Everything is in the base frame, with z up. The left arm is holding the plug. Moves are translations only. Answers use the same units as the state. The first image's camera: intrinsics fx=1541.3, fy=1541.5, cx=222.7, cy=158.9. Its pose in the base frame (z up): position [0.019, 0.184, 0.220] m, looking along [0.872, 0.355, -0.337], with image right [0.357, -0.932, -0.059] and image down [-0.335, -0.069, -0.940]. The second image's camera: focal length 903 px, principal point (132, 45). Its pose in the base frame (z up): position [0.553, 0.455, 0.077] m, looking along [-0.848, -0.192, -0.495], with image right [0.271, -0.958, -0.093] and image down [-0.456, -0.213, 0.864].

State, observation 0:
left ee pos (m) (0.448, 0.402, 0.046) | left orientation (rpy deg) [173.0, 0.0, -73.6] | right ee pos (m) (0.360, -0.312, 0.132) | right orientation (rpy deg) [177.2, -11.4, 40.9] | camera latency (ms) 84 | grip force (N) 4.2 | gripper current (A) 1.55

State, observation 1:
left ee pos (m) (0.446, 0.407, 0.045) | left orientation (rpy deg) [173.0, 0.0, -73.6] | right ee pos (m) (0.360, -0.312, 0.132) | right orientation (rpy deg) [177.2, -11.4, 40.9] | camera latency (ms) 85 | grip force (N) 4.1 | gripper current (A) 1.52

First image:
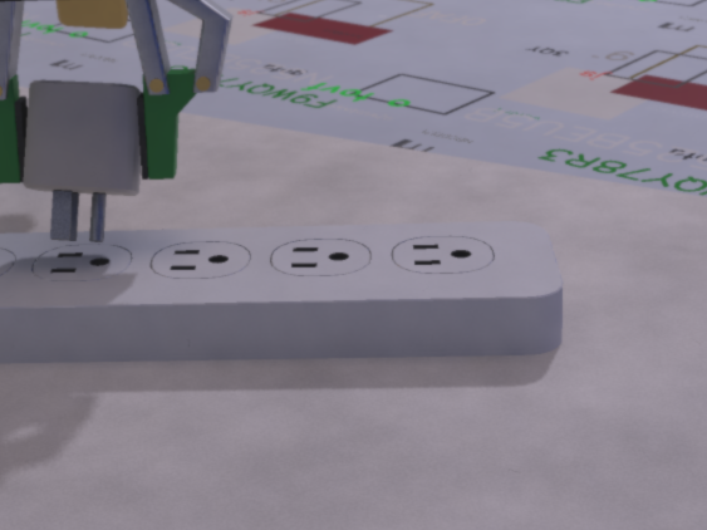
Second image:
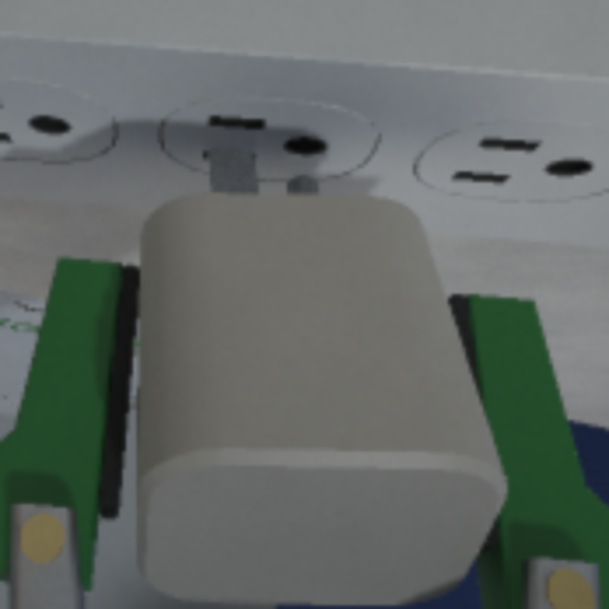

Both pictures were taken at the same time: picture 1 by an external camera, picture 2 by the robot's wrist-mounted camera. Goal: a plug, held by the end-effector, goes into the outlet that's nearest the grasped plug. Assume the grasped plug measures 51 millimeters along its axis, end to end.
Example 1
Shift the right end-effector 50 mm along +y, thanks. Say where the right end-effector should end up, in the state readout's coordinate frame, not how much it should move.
(0.360, -0.262, 0.132)
